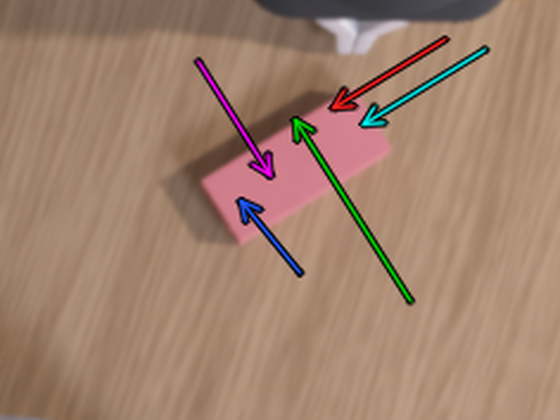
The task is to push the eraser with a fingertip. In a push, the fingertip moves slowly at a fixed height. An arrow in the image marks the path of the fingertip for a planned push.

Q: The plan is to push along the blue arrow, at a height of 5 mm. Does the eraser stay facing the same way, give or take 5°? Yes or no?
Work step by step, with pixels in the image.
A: The push goes from (300, 273) to (241, 200).
In the image, it goes mostly up.
The center of mass is at (295, 167).
The push's line passes left of the center of mass.
Pushing up, left of the center of mass, turns it clockwise.
Answer: No
